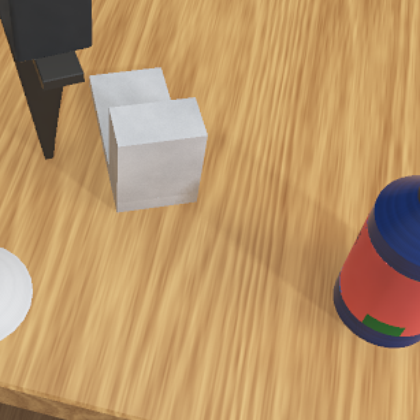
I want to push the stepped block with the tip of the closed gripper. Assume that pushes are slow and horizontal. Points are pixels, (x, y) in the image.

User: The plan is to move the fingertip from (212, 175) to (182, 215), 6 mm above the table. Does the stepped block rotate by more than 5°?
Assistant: Yes
